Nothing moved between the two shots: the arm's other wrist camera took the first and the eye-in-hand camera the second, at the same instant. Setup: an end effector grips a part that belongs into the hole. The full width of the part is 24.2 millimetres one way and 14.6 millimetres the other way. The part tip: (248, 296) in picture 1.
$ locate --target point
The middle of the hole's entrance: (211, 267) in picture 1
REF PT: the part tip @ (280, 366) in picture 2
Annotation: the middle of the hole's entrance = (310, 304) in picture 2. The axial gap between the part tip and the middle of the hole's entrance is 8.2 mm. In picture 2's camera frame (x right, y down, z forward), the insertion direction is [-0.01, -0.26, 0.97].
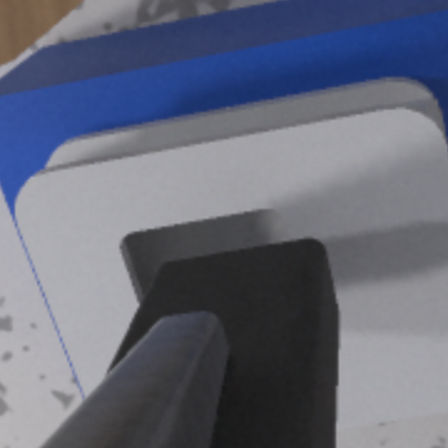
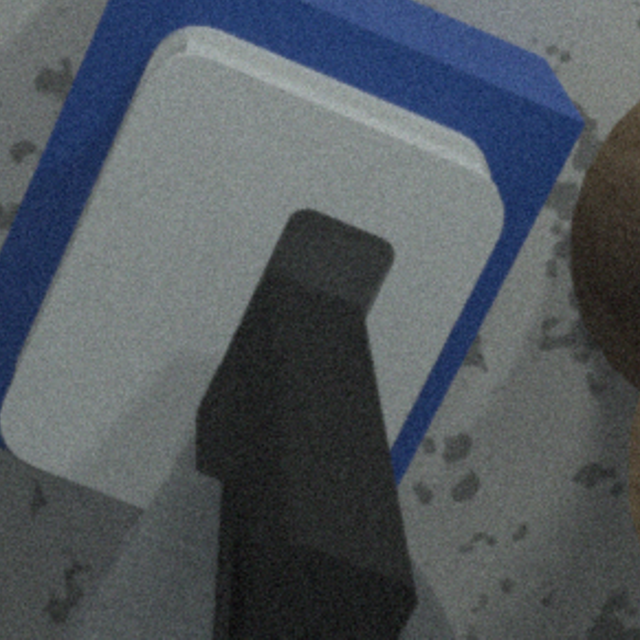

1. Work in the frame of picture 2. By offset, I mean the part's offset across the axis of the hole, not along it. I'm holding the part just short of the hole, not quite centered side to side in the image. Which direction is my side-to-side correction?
Rightward.

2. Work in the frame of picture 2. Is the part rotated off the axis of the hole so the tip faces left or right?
left

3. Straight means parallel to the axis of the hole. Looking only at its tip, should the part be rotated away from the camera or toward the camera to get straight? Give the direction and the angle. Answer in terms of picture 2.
Away from the camera, 3.4°

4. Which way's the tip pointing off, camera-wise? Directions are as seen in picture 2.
Toward the camera.

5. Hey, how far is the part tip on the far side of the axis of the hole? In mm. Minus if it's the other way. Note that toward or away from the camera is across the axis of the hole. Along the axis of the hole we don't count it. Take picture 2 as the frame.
4.9

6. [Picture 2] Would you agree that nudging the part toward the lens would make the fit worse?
No
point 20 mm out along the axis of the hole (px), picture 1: (186, 338)
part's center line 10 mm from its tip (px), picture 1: (240, 330)
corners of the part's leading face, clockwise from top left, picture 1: (151, 264), (323, 235), (343, 328), (177, 356)
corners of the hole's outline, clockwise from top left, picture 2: (296, 201), (402, 246), (324, 402), (220, 360)
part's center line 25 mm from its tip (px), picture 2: (288, 473)
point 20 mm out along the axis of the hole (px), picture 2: (314, 370)
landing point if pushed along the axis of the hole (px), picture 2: (279, 338)
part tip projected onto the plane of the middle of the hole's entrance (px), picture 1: (256, 270)

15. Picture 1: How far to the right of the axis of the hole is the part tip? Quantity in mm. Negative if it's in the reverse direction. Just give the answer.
6.3

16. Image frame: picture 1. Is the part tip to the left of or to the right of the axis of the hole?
right

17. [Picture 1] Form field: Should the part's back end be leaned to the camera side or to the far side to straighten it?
The back end should be leaned 3.8° to the far side.

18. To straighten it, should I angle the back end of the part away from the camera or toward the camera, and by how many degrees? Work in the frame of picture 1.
Away from the camera, 3.8 degrees
